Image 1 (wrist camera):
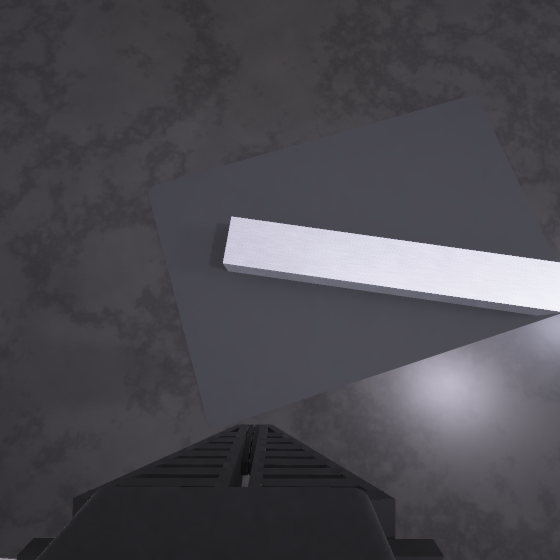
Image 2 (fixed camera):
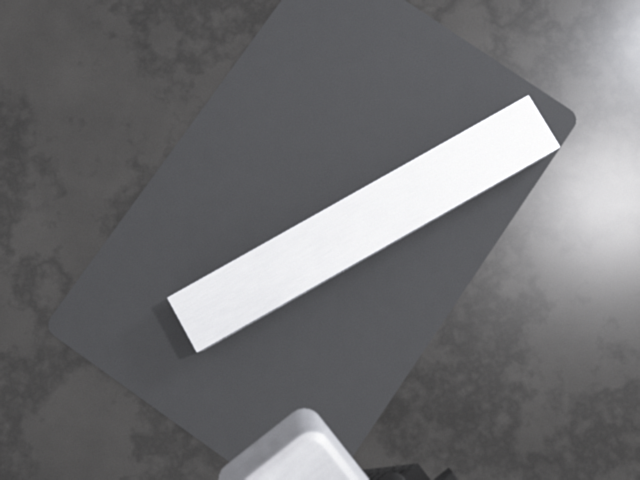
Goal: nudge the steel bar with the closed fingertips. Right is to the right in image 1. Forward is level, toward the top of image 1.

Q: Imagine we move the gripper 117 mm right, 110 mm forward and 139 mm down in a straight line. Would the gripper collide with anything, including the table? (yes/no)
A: yes
